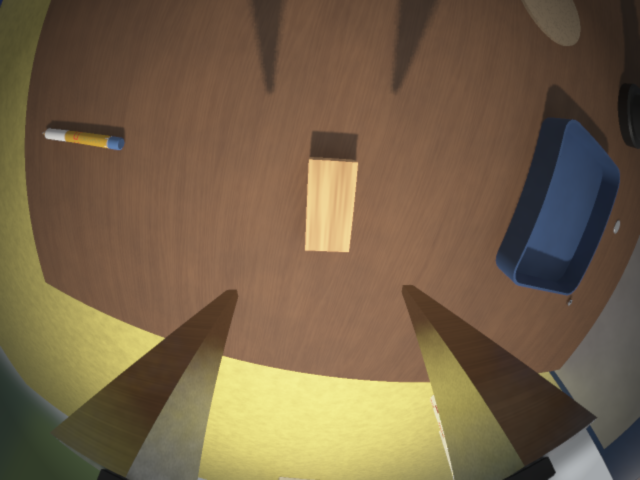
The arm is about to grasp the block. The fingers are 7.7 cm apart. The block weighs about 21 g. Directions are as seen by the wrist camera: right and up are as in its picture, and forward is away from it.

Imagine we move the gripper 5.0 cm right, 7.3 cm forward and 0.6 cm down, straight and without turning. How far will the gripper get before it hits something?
All the way

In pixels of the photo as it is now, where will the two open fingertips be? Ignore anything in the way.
(336, 281) and (433, 276)

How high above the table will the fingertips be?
2.5 cm

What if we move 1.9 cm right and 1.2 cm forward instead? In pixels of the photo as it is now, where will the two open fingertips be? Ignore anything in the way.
(280, 289) and (428, 283)

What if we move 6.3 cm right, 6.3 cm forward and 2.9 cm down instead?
(354, 315) and (450, 307)

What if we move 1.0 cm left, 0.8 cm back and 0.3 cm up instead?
(212, 288) and (387, 285)

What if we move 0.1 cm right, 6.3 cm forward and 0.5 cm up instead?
(266, 268) and (376, 265)
